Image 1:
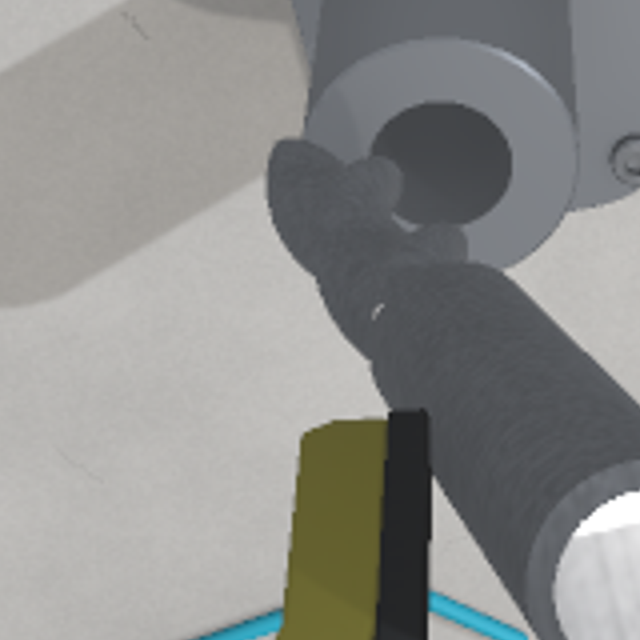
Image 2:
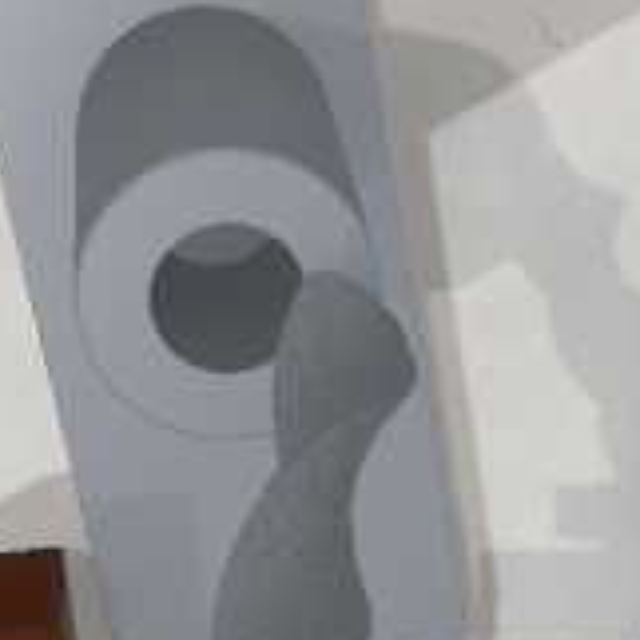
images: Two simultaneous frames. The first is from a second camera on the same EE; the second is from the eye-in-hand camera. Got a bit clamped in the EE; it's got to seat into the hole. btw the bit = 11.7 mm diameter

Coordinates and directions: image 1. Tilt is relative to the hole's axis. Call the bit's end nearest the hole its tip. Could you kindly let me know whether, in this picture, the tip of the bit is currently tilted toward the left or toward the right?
The tip is tilted toward the left.

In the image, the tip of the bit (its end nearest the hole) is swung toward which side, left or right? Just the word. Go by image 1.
left

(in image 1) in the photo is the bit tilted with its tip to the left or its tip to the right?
left

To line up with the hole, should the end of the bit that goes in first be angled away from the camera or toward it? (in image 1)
toward

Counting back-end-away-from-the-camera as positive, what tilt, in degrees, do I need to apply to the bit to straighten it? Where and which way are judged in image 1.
19.1 degrees

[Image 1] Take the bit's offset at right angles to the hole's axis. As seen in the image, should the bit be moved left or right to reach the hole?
Right

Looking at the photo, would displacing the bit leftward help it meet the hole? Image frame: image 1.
No
